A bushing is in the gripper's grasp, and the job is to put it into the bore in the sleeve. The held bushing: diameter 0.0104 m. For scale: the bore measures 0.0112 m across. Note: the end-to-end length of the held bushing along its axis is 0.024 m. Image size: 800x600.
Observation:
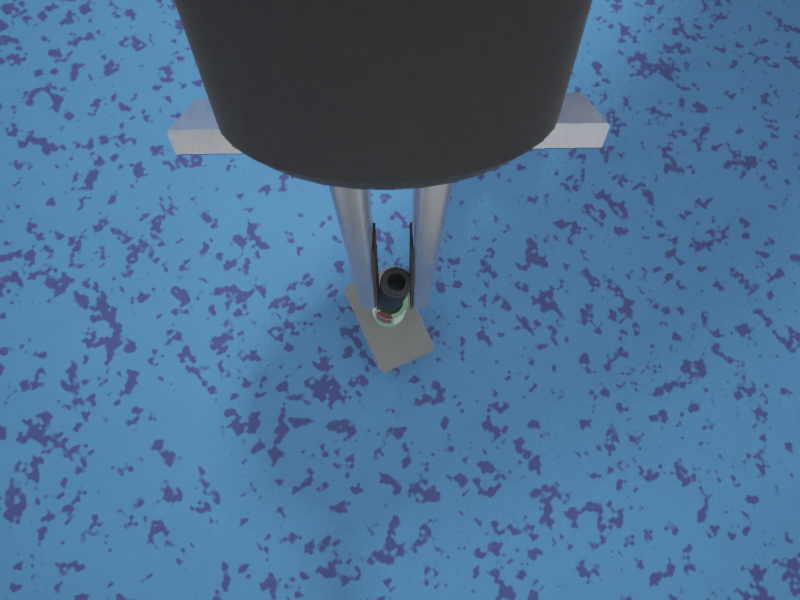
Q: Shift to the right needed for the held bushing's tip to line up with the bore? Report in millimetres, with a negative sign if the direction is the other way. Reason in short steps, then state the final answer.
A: Tip at (390, 296), bore at (389, 300)
Gap along the axis ≈ 8.0 mm
Pushed straight in, it lands at (389, 300)
Its miss has a component of 0.0 px to the right
Scale that way ≈ 2.47 px/mm
Offset = 0.0 / 2.47 = 0.0 mm
=> 0.0
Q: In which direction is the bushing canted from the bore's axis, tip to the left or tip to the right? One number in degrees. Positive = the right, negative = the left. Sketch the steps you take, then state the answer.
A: Tip at (390, 296)
20 mm back along its center line: (395, 284)
If it were straight, that would be at (391, 284)
The difference has a component of 3.7 px to the right
At about 2.98 px/mm, that's 3.7 / 2.98 = 1.2 mm
Its rear end leans asin(1.2 / 20) = 3° that way, so its tip points to the left
=> -3
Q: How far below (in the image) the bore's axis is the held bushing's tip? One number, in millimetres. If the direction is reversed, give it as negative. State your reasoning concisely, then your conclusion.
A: Tip at (390, 296), bore at (389, 300)
Gap along the axis ≈ 8.0 mm
Pushed straight in, it lands at (389, 300)
Its miss has a component of 0.1 px toward the bottom of the picture
Scale that way ≈ 2.43 px/mm
Offset = 0.1 / 2.43 = 0.0 mm
=> 0.0
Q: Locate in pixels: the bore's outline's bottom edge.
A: (389, 314)
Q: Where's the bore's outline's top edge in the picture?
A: (389, 287)
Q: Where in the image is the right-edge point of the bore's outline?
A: (403, 300)
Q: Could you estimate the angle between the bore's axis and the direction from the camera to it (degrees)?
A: 11°
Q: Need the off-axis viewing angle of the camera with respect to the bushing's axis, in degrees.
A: 13°
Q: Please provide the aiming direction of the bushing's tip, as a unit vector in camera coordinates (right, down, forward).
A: [-0.11, 0.19, 0.98]
